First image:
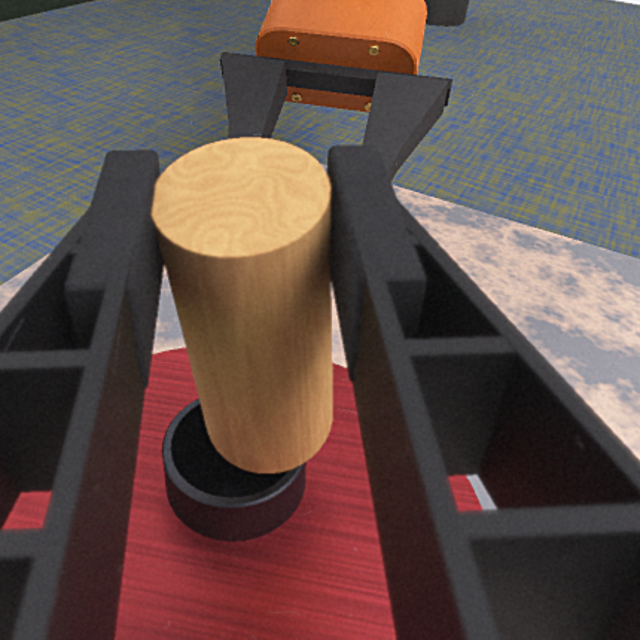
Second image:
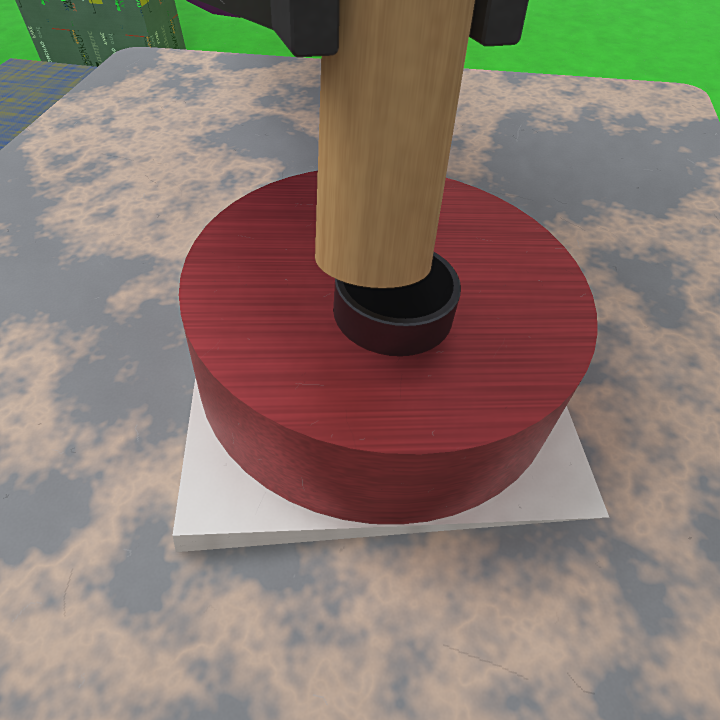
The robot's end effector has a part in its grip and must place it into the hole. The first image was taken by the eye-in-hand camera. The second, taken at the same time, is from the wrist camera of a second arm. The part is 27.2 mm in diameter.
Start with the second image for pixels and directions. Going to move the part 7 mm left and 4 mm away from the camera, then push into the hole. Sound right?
No. That move goes the wrong way. Tilt the part's tail end 13.2 degrees towards the camera, pivoting on its leading end. Move the part 7 mm right and 4 mm away from the camera. Then push it straight in.

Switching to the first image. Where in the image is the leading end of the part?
(269, 411)

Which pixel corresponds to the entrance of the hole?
(234, 441)

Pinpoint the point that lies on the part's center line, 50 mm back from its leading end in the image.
(247, 248)

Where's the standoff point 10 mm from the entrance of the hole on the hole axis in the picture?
(233, 408)

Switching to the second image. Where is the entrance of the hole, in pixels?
(398, 279)

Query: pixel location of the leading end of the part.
(373, 259)

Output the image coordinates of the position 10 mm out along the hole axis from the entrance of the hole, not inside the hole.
(403, 246)

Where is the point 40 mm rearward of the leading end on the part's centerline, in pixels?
(391, 70)

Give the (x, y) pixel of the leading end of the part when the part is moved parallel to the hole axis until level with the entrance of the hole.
(370, 285)

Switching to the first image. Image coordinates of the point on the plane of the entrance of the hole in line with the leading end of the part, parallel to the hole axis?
(269, 437)
